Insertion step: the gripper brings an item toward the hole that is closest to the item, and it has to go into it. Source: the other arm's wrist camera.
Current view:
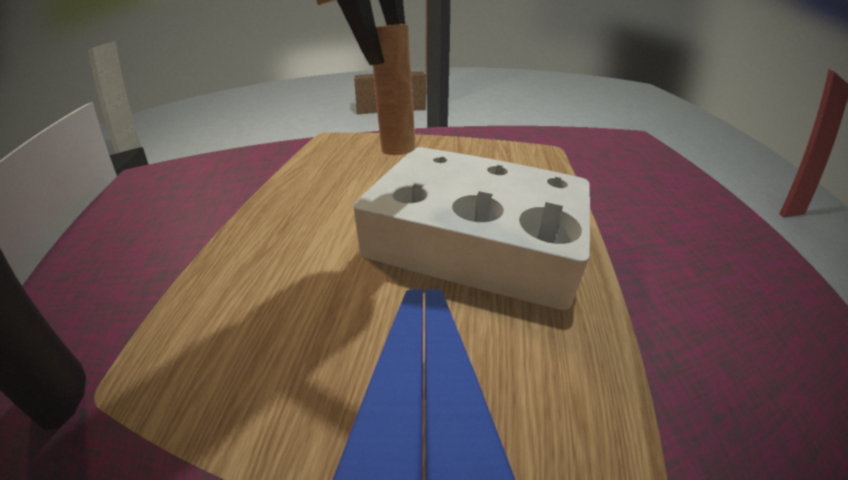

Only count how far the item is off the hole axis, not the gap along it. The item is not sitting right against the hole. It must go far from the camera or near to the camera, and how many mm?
Near to the camera, by 3 mm.
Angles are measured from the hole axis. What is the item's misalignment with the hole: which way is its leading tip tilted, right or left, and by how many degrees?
Right, 3 degrees
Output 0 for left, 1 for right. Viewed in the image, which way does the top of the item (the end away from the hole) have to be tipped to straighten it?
1
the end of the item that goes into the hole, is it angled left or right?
right
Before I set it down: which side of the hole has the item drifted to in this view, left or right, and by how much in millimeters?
Left, 7 millimeters
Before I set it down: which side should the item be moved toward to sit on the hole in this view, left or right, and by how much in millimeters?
Right, 7 millimeters
